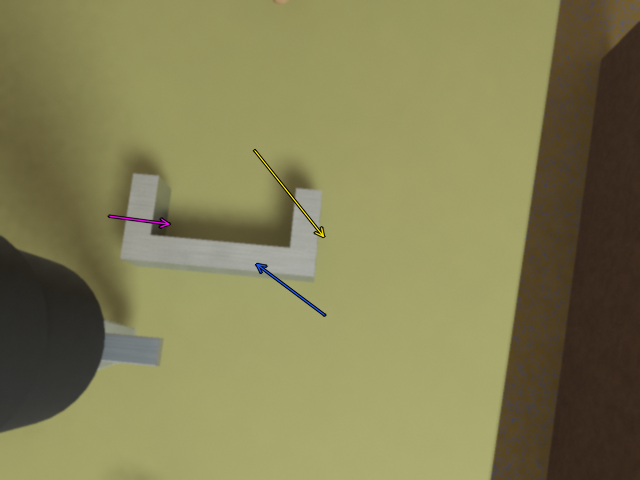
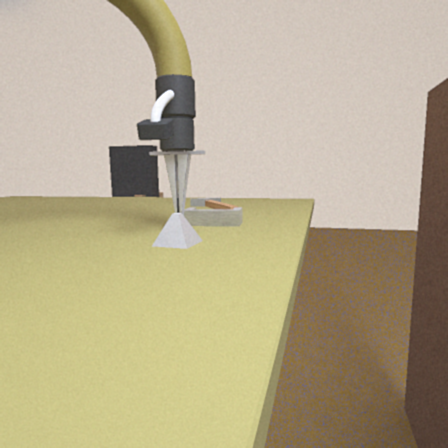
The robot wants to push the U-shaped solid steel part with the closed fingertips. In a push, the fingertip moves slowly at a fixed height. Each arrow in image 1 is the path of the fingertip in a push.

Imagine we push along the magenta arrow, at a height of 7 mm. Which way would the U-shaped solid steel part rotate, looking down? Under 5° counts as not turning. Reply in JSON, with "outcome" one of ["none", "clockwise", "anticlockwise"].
{"outcome": "none"}
